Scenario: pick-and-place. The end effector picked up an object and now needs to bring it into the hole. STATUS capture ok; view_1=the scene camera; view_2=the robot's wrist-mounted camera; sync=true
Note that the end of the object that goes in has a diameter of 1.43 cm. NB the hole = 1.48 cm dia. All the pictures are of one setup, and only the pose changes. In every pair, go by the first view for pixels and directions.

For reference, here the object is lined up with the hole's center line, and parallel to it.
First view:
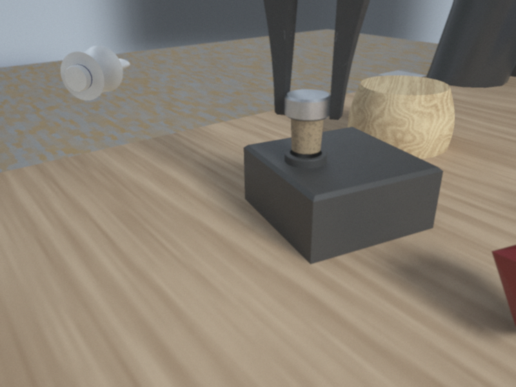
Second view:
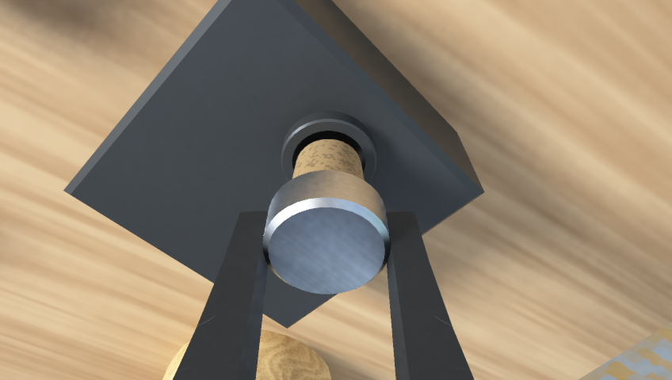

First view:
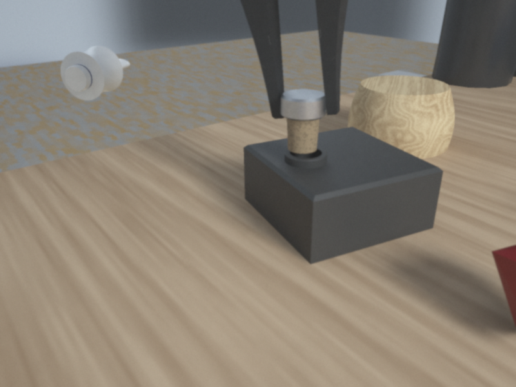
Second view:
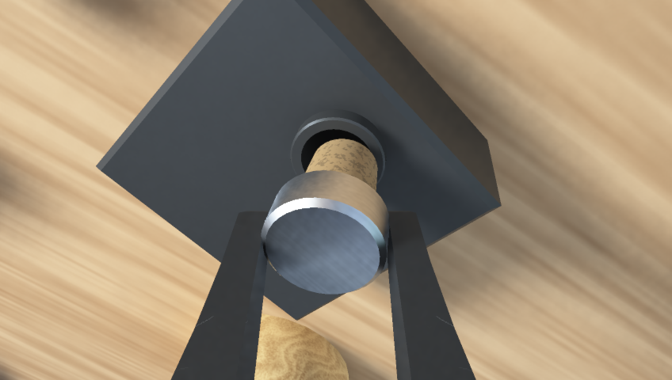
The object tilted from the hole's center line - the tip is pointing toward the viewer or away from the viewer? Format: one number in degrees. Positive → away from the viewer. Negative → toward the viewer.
0
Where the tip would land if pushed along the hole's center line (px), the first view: [302, 151]
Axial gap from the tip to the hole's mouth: 1.7 mm

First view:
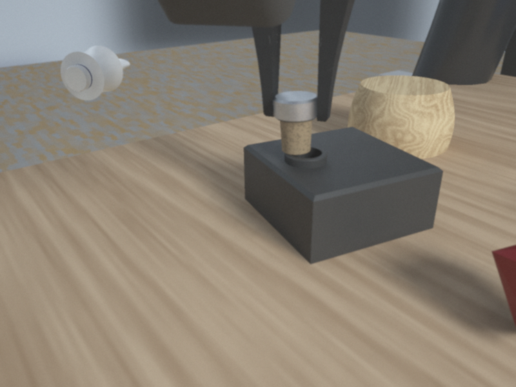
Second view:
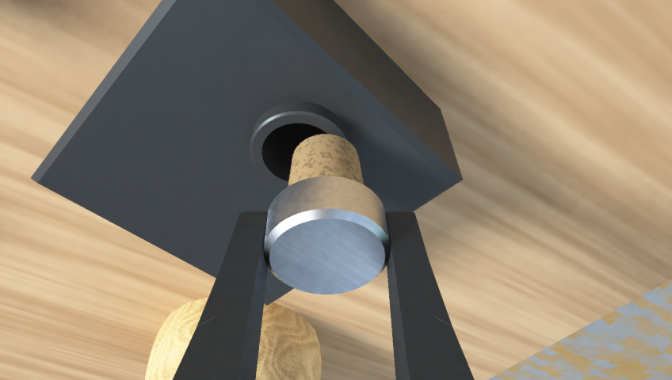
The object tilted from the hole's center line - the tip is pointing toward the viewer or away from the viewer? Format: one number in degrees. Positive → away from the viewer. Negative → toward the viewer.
0
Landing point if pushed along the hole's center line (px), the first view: [296, 150]
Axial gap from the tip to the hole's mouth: 0.3 mm

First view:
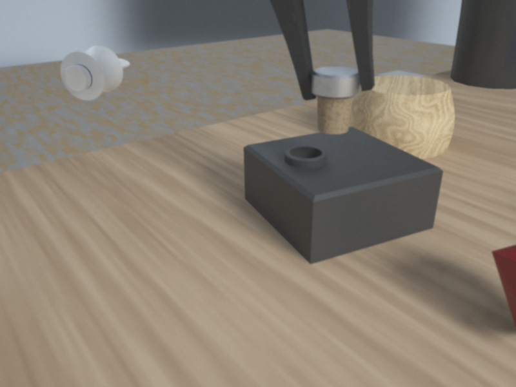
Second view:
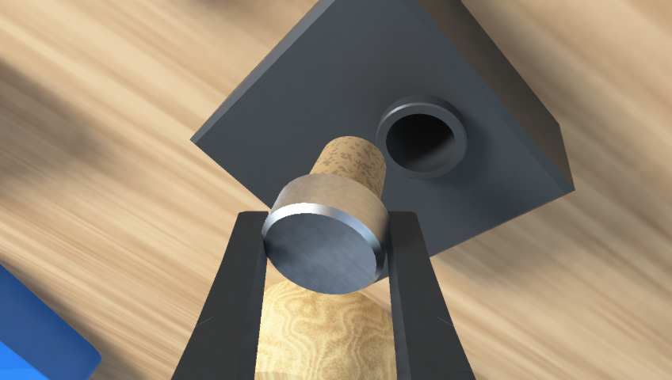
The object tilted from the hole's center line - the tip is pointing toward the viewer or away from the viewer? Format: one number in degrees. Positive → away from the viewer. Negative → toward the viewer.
0
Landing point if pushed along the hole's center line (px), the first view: [331, 156]
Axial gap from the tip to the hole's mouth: 12.7 mm

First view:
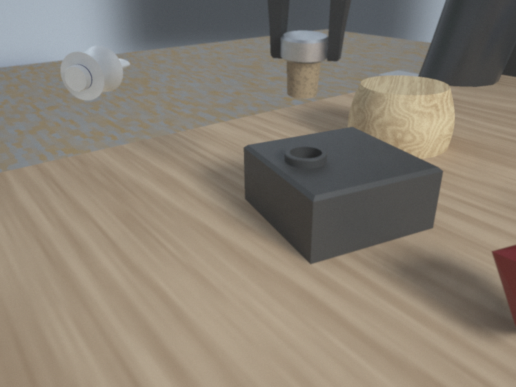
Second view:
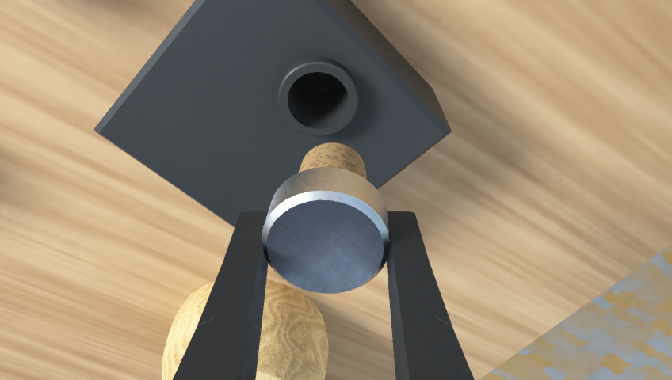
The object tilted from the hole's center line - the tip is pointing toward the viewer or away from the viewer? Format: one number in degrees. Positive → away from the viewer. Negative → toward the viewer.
+5
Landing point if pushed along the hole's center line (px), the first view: [300, 148]
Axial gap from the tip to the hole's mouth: 25.8 mm

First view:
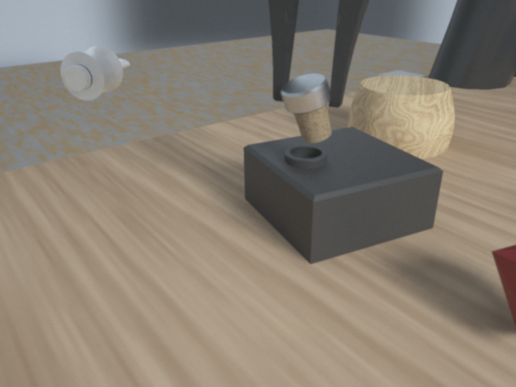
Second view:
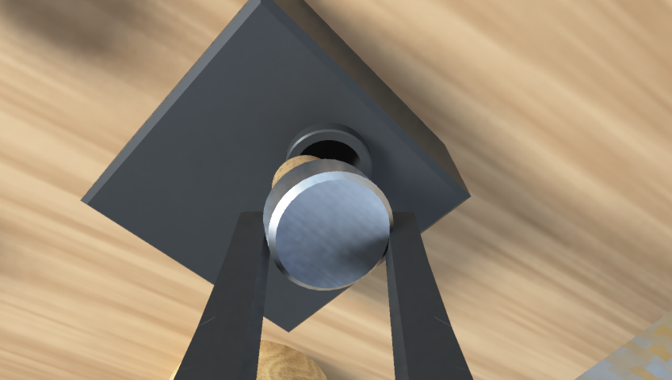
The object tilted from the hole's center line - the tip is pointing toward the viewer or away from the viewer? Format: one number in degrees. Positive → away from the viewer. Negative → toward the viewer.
+10
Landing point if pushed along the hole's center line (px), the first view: [316, 154]
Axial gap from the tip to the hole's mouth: 9.3 mm
